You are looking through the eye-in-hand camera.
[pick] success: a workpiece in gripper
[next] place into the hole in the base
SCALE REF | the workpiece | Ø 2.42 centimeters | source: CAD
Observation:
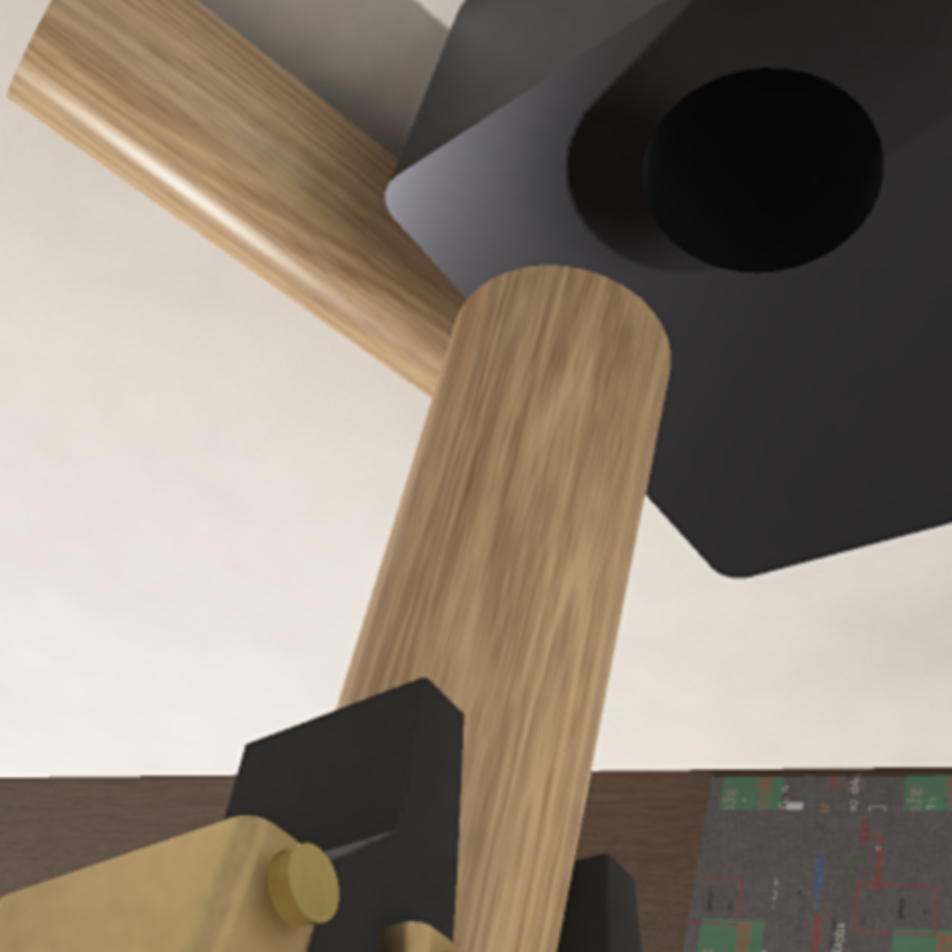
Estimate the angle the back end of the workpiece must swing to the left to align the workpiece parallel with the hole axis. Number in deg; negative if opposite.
+1

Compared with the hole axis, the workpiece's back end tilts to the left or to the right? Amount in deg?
1° right

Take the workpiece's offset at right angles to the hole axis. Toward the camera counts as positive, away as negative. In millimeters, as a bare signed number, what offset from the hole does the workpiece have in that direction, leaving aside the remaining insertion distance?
-14.2

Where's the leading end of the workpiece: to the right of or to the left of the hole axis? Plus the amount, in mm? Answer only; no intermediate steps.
16.4 mm left

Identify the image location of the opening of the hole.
(759, 178)

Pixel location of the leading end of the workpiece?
(559, 354)

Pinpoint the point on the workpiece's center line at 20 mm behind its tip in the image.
(524, 493)

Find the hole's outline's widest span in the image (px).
242

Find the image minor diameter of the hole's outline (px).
204

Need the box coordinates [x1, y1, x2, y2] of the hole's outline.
[642, 67, 884, 272]

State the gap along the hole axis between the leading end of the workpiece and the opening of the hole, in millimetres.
15.6

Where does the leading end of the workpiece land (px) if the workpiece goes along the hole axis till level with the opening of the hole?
(586, 258)

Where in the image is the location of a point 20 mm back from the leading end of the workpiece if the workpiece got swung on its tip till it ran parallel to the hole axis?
(521, 493)

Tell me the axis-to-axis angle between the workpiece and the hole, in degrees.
1
